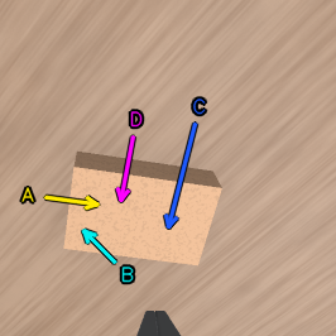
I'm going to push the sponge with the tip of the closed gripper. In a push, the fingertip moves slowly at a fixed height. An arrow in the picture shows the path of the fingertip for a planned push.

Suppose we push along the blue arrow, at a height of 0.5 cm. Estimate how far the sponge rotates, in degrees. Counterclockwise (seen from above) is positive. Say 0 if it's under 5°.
-40
